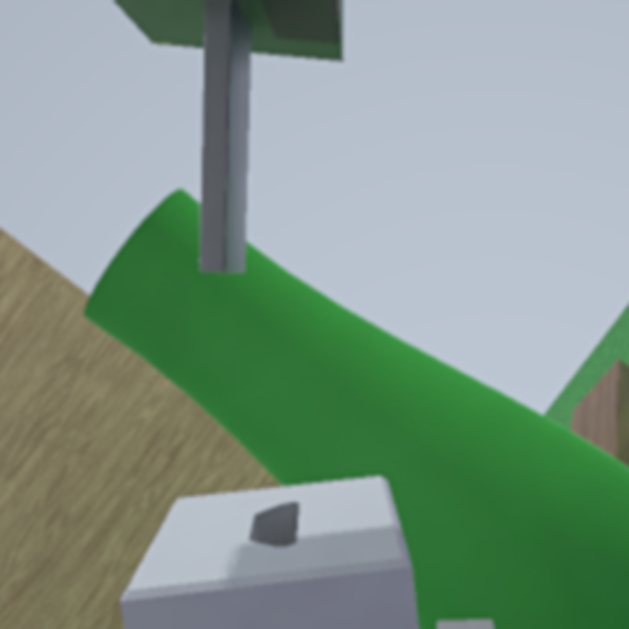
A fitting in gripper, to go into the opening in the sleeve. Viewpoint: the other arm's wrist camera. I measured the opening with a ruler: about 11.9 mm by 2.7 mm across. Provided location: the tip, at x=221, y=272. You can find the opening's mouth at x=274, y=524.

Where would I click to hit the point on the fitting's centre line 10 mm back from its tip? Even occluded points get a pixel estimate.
x=226, y=71

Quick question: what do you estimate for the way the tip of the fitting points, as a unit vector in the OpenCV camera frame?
[-0.07, 0.97, 0.21]

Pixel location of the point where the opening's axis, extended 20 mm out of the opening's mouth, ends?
x=227, y=166

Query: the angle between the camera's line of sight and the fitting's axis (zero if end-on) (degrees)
90

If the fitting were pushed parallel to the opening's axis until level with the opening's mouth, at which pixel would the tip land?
x=258, y=538

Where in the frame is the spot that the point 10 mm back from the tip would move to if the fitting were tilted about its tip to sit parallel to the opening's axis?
x=193, y=70

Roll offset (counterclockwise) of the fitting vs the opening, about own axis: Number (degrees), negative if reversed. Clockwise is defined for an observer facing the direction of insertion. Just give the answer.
-2

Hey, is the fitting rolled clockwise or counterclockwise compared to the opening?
Clockwise

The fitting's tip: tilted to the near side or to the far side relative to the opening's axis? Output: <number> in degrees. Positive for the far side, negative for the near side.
-1

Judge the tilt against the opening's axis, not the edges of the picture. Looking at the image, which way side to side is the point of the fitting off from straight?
Left

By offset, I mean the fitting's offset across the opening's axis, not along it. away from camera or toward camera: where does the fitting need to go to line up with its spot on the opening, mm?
away from camera, 3.3 mm
